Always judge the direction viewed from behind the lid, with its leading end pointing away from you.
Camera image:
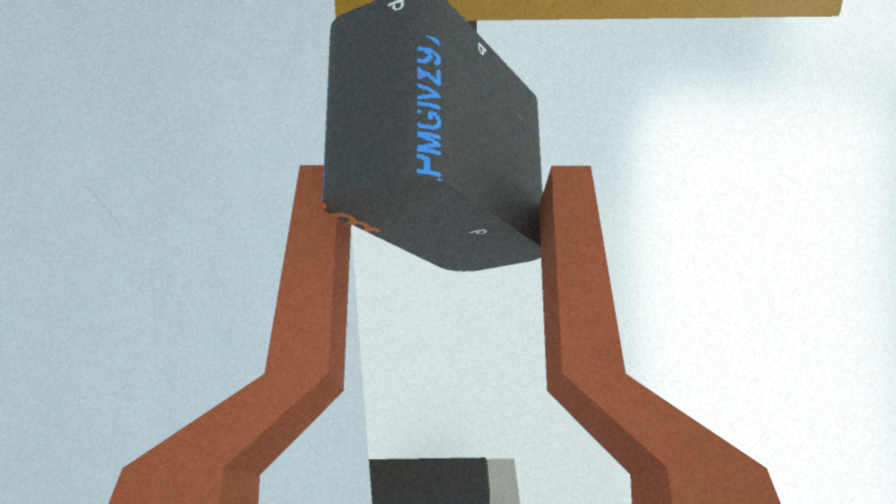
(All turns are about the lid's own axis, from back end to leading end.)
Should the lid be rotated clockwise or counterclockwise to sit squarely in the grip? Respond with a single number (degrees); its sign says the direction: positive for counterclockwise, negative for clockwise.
-30.8
